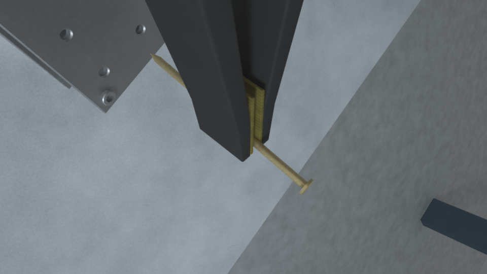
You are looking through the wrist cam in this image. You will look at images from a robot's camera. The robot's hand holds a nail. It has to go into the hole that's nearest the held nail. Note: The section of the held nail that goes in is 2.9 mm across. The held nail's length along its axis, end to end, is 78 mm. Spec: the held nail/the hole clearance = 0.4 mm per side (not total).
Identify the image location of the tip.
(150, 53)
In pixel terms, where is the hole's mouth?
(140, 29)
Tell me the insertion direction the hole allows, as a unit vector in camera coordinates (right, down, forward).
[-0.76, -0.43, 0.49]
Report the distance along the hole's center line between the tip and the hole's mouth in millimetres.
9.7 mm
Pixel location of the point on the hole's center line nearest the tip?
(156, 37)
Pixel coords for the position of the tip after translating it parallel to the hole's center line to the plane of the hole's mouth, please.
(134, 44)
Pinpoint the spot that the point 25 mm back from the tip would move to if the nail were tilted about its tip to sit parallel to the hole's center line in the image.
(195, 76)
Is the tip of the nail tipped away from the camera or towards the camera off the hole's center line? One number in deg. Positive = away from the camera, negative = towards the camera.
-13
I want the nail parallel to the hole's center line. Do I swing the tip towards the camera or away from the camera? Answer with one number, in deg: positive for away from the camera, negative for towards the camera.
+13
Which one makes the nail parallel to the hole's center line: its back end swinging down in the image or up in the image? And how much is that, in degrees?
12 deg up
